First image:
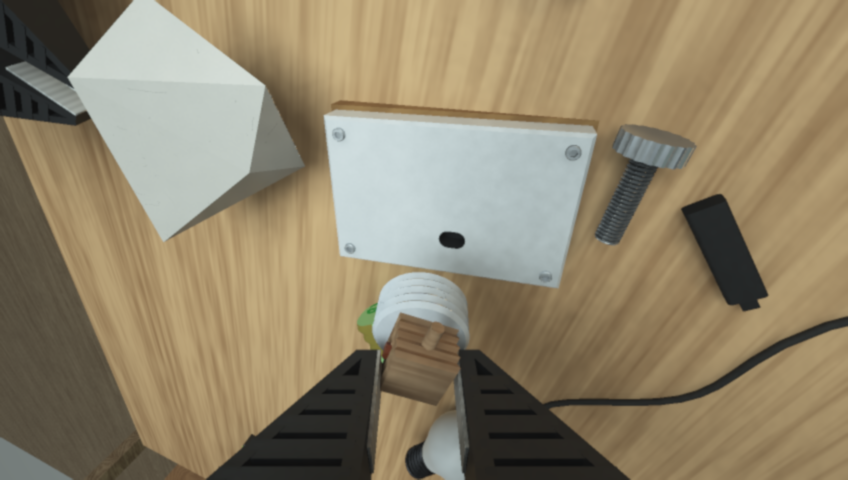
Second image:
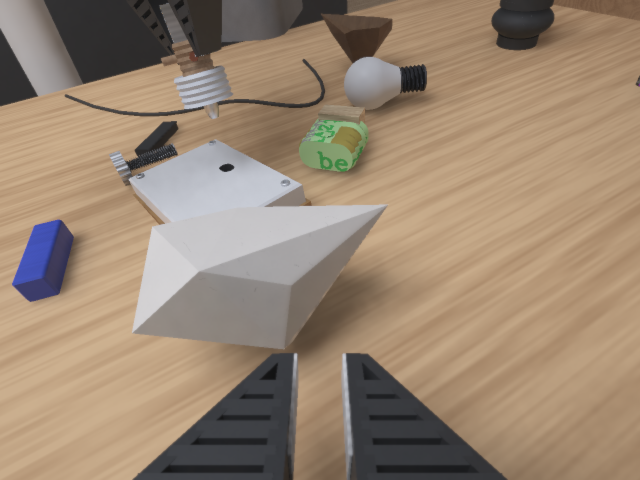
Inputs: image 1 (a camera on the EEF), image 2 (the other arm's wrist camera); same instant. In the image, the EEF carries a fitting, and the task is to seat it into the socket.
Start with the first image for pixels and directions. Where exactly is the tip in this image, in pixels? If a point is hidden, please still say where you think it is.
(424, 287)

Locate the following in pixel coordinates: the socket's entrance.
(451, 240)

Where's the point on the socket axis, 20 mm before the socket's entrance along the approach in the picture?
(441, 271)

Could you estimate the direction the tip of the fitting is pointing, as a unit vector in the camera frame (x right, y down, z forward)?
[0.07, -0.54, 0.84]

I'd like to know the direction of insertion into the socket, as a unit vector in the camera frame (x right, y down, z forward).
[0.24, -0.49, 0.84]

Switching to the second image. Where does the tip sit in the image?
(214, 117)

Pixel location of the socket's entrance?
(226, 167)

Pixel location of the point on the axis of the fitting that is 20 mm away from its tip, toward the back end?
(198, 72)

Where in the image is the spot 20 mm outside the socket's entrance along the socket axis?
(214, 131)

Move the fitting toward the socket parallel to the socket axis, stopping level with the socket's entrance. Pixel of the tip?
(232, 168)

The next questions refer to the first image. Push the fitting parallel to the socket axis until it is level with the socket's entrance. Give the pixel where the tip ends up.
(441, 241)

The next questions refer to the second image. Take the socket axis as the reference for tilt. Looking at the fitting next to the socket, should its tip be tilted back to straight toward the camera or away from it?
Its tip should be tilted back away from the camera.

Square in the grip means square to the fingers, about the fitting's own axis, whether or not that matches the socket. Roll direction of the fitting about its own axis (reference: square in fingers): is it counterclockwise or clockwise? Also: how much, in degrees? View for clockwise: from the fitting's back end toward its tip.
19 deg clockwise

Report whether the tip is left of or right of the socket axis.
Right

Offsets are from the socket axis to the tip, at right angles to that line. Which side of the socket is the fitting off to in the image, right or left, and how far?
Right, 2.5 mm

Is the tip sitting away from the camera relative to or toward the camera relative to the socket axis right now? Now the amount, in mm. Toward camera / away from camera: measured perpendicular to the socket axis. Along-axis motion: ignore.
2.9 mm toward

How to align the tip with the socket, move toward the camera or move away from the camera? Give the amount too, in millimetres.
2.9 mm away

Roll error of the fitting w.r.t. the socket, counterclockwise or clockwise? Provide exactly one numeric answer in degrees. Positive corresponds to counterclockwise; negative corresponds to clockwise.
-19

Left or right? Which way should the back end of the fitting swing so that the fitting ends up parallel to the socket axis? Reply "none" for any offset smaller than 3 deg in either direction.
none

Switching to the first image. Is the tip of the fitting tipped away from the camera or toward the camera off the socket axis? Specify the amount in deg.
0 deg
